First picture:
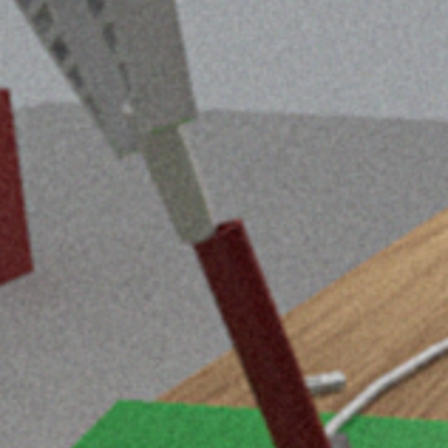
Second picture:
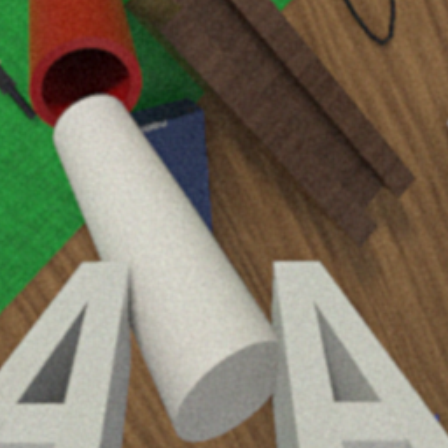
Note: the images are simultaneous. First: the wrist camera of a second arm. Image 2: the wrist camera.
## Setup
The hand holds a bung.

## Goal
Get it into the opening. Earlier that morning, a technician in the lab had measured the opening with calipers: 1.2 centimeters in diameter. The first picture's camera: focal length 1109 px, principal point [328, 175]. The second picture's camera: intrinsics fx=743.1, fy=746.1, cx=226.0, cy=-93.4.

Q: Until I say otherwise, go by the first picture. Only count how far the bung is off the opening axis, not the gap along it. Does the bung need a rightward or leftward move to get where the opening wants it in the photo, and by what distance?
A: Rightward, 4.7 mm

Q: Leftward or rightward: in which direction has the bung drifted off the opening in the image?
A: Leftward

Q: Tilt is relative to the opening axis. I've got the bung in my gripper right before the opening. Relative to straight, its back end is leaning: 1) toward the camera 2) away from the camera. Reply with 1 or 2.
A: 1

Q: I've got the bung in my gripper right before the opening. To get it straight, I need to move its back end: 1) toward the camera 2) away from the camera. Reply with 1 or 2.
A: 2

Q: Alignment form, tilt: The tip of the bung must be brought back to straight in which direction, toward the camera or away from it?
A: The tip must be brought back 16.9° toward the camera.

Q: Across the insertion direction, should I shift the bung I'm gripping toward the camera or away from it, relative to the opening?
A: I should shift it away from the camera.

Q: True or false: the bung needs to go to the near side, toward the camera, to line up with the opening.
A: False

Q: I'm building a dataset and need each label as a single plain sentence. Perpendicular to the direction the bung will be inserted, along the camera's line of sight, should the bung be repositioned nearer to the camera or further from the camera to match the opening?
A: It should be repositioned further from the camera.
